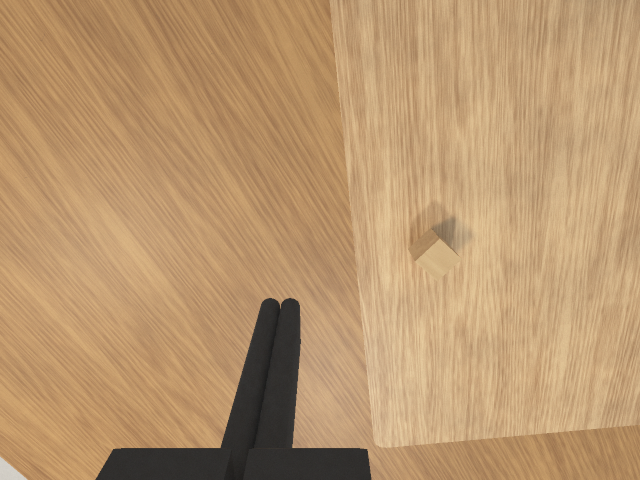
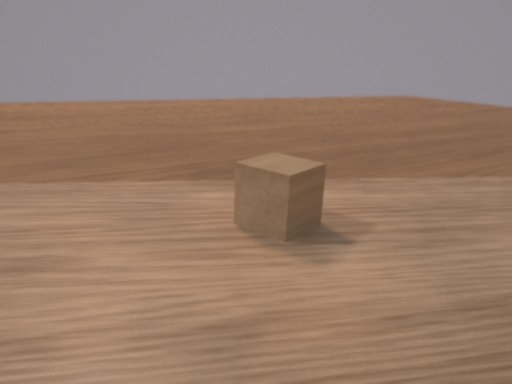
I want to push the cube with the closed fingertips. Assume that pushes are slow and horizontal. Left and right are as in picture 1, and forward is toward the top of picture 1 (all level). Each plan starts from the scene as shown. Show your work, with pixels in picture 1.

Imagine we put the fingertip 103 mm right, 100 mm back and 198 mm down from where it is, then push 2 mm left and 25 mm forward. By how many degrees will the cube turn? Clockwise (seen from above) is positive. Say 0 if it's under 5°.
Center of mass: (433, 253)
Path: (431, 292) to (432, 265)
The line of the push goes through the center of mass.
That leaves almost no lever to turn it.
Answer: 0

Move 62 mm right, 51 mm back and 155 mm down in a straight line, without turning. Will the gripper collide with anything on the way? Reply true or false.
Path of the gripper's tip: (281, 324) to (395, 259)
Height above the table: 207 mm to 53 mm
Nothing is in the way.
Answer: false

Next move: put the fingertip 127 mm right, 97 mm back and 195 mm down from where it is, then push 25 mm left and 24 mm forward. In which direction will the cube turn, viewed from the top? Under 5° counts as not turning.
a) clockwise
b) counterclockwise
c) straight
Center of mass: (433, 253)
Path: (461, 291) to (433, 264)
Looking along the push, its line passes 6 mm left of the center of mass.
Pushing on the left turns it clockwise.
Answer: a
